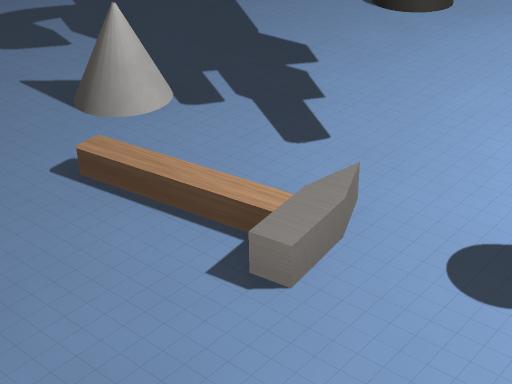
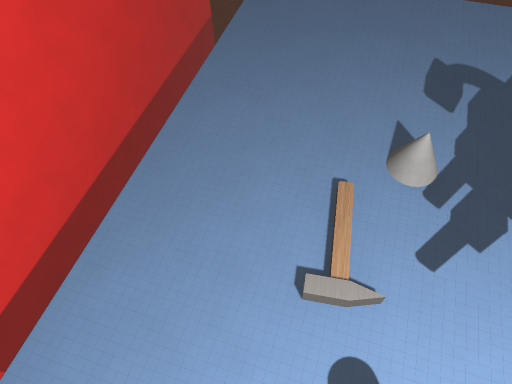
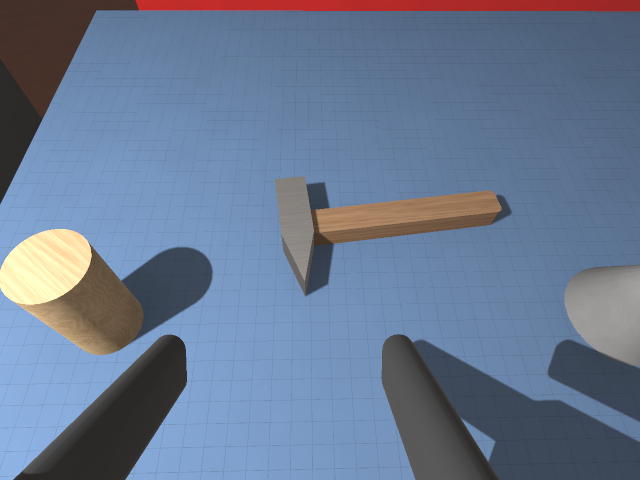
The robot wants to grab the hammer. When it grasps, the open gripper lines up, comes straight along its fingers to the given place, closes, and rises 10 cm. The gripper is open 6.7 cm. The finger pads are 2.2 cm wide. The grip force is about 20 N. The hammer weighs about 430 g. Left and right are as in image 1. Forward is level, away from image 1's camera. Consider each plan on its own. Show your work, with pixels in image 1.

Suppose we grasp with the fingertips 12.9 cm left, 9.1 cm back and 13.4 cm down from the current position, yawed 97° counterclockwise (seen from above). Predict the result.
Open fingertips: [217, 224] and [285, 175]
Their height above the table: 1.4 cm
Way in: clear.
The fingers overlap it by 1.5 cm from their tips.
Width at the pads: 2.2 cm
Once gripped, the pads press on it head-on.
Weight: about 430 g
Center of mass: [295, 220]
The pads can hold that.
Answer: It's held firmly, and lifts cleanly.

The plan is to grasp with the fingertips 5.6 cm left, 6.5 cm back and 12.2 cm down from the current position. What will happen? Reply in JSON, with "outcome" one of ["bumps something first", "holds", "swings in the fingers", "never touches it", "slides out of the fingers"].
Open fingertips: [329, 142] and [424, 175]
Their height above the table: 2.6 cm
Way in: clear.
Between the pads: nothing. They close 0.6 cm short of it.
Answer: {"outcome": "never touches it"}

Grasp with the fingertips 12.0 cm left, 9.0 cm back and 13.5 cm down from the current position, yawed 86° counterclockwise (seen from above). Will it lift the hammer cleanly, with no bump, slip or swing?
Open fingertips: [225, 221] and [308, 180]
Their height above the table: 1.3 cm
Way in: clear.
The fingers overlap it by 1.7 cm from their tips.
Width at the pads: 2.3 cm
Once gripped, the pads press on it head-on.
Weight: about 430 g
Center of mass: [295, 220]
The pads can hold that.
Answer: Yes.
